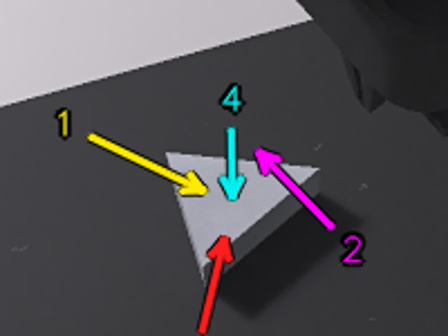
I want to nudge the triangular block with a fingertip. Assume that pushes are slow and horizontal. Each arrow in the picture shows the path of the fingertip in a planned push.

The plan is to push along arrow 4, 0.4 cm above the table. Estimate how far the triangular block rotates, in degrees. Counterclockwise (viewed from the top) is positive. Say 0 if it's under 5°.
0
